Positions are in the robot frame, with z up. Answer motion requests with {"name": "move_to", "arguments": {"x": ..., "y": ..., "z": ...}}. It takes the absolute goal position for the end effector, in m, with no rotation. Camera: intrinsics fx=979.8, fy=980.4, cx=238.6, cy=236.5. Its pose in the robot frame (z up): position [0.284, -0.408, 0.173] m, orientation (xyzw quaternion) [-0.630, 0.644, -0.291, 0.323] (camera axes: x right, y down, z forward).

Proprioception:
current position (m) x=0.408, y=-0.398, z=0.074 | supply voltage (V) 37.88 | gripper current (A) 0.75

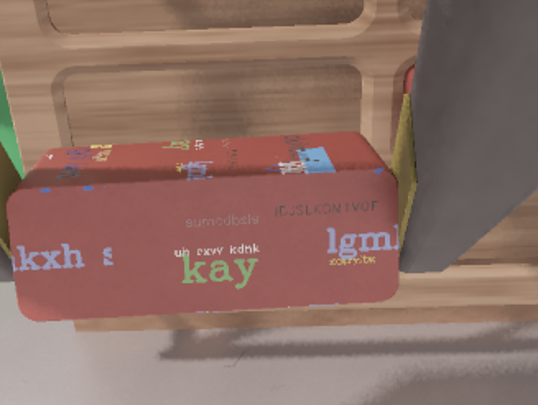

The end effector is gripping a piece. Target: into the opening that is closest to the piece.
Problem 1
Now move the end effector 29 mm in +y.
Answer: {"name": "move_to", "arguments": {"x": 0.408, "y": -0.369, "z": 0.074}}
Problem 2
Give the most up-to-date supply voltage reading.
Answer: 37.88 V
